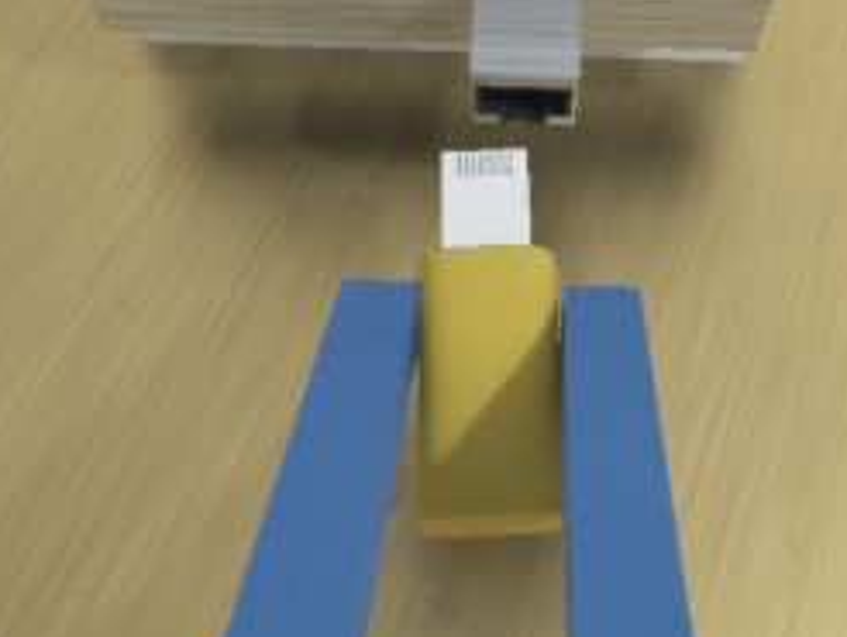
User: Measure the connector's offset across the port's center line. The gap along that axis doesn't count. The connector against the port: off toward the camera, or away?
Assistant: away
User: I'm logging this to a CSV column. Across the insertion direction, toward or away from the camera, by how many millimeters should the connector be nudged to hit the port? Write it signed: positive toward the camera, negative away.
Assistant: 1.8
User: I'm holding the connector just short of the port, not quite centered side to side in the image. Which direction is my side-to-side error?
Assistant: Leftward.
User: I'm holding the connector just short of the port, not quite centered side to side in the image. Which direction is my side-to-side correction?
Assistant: Rightward.
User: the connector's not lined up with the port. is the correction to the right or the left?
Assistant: to the right
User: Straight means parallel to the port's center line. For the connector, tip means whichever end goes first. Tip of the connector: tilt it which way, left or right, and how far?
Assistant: 4° to the right
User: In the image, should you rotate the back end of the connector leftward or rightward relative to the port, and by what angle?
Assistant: Leftward, 4°
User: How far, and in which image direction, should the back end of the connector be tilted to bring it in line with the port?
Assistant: 4° to the left
